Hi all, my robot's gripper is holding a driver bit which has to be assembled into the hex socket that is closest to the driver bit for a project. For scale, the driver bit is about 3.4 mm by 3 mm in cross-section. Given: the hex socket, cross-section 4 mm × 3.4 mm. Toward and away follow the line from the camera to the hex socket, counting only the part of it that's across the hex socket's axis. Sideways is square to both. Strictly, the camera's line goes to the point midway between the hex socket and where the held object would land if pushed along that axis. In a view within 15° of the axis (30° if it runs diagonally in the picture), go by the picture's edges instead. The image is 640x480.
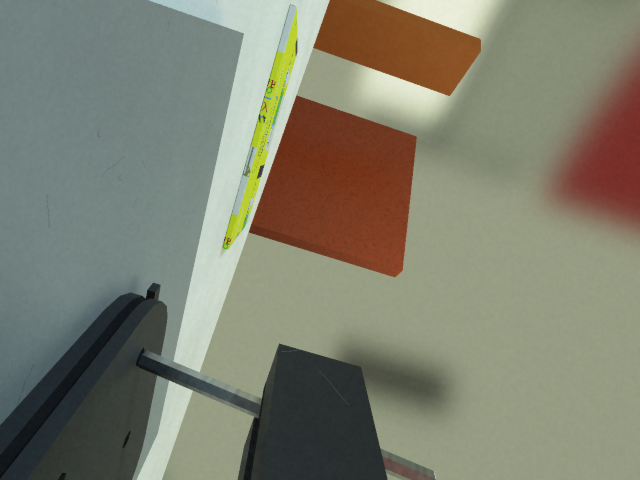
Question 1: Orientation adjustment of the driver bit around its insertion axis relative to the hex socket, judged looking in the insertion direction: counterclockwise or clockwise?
counterclockwise
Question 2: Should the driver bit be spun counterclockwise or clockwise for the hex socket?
Counterclockwise
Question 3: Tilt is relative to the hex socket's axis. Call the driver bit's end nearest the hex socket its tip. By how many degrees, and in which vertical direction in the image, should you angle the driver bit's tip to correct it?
7° down
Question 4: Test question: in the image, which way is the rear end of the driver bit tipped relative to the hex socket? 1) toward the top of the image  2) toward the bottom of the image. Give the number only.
2
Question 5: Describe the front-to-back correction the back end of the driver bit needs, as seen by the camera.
Leaning away from the camera
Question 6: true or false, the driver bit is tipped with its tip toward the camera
false
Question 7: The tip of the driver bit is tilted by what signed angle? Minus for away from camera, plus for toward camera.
-9°
